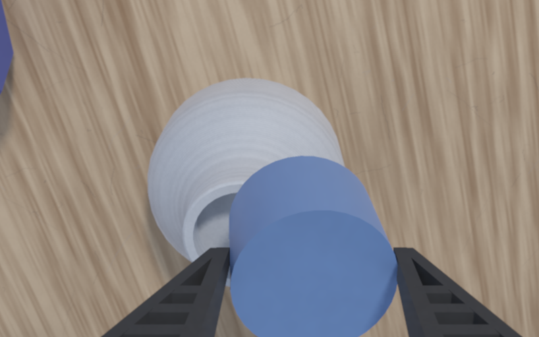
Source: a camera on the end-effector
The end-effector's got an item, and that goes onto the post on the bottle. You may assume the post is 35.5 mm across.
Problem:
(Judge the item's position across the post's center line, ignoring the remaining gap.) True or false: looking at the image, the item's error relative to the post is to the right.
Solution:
True

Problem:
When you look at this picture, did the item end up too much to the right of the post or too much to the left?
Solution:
right

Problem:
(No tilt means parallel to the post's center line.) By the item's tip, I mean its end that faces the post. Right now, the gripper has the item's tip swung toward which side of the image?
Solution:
Left

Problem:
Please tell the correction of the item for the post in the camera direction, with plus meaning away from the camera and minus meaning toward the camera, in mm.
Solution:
+10.8 mm

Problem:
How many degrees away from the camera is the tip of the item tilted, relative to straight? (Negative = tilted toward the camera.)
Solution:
-4°

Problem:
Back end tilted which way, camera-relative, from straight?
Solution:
Away from the camera.
